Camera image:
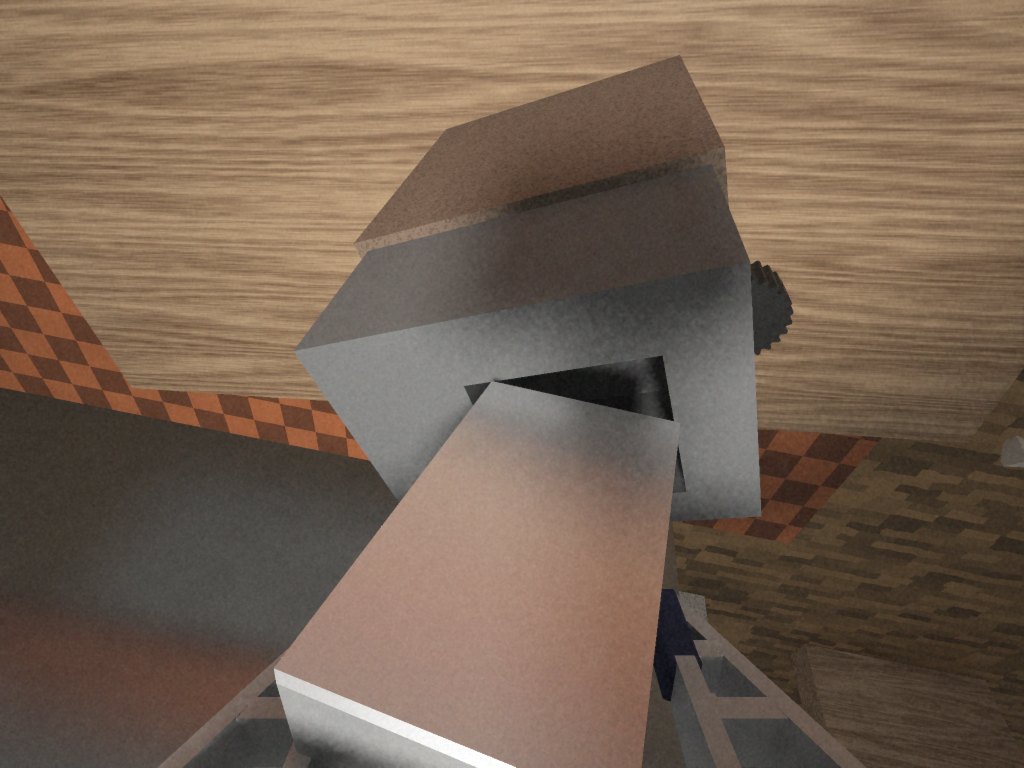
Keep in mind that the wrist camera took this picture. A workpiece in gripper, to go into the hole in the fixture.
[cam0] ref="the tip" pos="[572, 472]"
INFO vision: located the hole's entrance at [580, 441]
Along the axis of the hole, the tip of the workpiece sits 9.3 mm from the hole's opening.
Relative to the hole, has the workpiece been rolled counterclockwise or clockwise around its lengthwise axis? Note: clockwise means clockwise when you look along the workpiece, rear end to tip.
Clockwise
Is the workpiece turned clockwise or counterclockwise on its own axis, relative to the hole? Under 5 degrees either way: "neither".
Clockwise
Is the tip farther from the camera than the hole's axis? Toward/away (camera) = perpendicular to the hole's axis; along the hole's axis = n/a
Yes
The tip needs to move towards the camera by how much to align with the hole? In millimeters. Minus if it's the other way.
0.8
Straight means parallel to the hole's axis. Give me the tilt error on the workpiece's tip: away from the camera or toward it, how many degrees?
Away from the camera, 11.4°
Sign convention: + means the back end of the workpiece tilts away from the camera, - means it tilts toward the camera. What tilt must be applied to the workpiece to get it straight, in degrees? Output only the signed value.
+11.4
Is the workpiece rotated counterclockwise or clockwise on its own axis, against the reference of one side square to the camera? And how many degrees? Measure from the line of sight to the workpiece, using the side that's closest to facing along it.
Counterclockwise, 9.5 degrees
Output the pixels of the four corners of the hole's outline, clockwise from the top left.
[463, 386], [662, 355], [686, 491], [520, 504]
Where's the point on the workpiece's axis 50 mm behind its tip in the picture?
[498, 669]
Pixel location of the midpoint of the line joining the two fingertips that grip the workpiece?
[511, 605]
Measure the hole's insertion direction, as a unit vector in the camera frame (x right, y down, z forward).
[0.14, -0.65, 0.75]
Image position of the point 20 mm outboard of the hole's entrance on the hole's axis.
[576, 509]
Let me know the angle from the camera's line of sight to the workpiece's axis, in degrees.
40.0 degrees
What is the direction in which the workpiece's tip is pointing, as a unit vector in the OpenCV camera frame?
[0.32, -0.47, 0.82]
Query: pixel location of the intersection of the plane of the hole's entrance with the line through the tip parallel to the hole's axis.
[574, 443]
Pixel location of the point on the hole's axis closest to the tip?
[578, 471]
